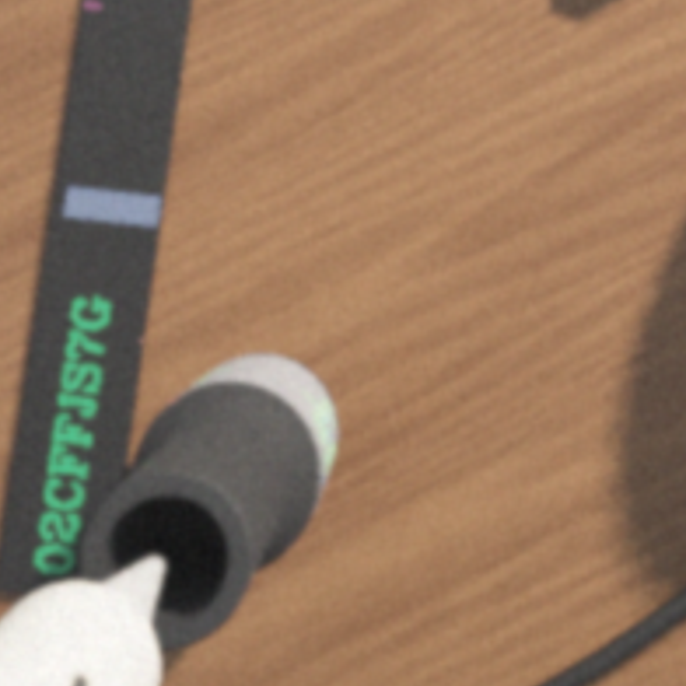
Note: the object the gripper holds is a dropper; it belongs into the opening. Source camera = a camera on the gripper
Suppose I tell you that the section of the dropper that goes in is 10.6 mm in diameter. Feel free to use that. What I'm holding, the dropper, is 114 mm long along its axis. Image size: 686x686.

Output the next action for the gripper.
It's lined up and straight, so slide it straight in.

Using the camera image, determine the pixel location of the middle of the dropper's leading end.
[153, 567]

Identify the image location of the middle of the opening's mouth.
[165, 560]

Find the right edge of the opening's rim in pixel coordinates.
[229, 559]

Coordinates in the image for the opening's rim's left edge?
[102, 560]

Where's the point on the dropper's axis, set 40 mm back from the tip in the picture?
[79, 664]

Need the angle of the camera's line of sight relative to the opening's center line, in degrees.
14°

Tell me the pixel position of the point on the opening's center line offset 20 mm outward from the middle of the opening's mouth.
[135, 601]

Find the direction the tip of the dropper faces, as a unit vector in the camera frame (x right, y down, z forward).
[-0.04, 0.15, 0.99]

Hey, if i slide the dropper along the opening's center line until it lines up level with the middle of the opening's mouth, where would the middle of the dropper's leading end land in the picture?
[159, 559]

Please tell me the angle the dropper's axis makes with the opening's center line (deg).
0°
